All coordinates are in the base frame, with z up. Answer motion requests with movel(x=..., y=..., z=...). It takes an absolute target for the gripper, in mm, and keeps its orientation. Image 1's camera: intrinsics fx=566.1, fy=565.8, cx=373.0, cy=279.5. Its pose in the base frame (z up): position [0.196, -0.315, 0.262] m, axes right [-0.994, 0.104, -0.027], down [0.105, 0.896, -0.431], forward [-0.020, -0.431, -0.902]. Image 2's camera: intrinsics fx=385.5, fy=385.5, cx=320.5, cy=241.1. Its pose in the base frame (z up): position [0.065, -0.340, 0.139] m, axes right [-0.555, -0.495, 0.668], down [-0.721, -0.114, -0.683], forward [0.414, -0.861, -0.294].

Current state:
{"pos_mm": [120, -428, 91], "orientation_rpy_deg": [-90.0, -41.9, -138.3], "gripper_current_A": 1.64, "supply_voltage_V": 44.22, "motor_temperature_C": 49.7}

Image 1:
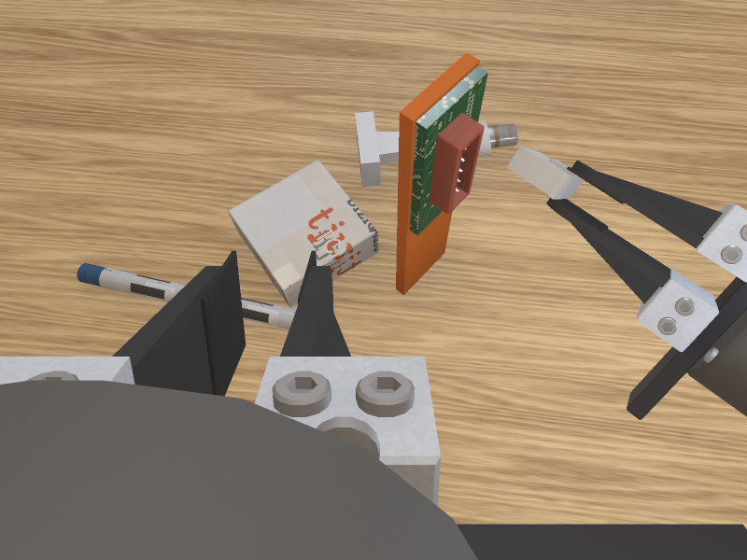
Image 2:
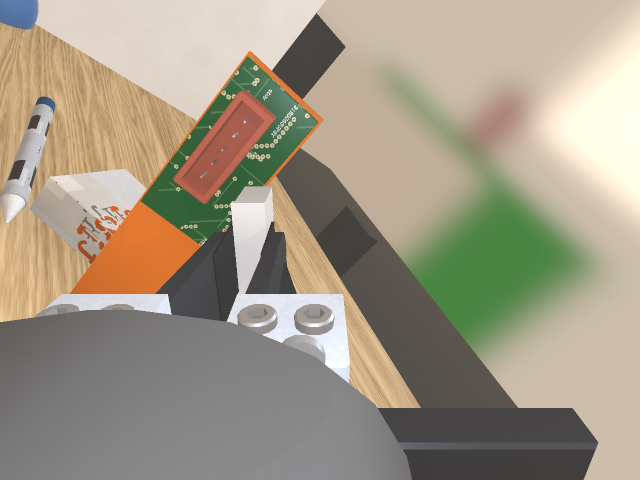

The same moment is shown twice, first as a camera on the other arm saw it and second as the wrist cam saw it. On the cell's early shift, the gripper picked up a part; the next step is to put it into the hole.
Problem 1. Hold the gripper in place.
movel(x=120, y=-428, z=91)
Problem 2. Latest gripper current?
1.64 A
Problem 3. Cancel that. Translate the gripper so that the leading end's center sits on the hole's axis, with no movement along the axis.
movel(x=140, y=-410, z=102)
